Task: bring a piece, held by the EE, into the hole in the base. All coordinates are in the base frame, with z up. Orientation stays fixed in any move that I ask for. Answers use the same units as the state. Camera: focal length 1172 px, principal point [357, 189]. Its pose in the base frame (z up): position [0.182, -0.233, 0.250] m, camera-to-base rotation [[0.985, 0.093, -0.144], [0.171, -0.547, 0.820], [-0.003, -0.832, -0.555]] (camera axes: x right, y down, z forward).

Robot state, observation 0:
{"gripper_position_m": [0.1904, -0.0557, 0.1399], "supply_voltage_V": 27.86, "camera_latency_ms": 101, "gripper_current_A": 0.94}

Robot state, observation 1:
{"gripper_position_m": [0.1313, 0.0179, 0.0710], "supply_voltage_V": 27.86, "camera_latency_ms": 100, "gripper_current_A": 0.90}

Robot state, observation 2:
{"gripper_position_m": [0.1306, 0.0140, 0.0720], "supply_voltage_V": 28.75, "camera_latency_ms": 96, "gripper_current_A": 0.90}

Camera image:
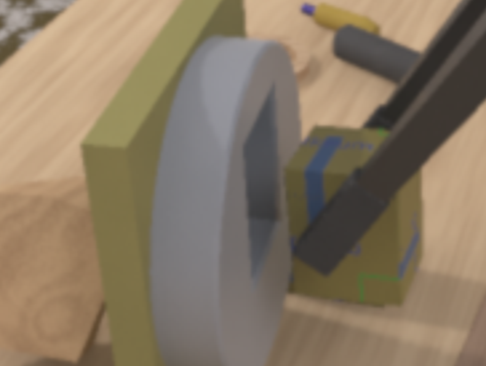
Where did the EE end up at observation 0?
[0.1904, -0.0557, 0.1399]

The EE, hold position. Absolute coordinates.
[0.1306, 0.0140, 0.0720]
